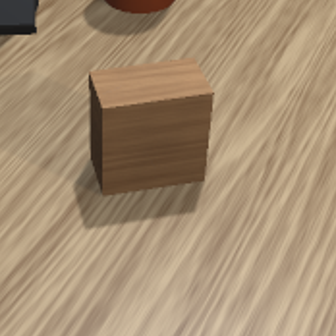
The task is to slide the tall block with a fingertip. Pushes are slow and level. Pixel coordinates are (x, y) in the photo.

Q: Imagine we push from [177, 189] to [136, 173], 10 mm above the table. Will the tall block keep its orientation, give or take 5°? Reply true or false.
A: false
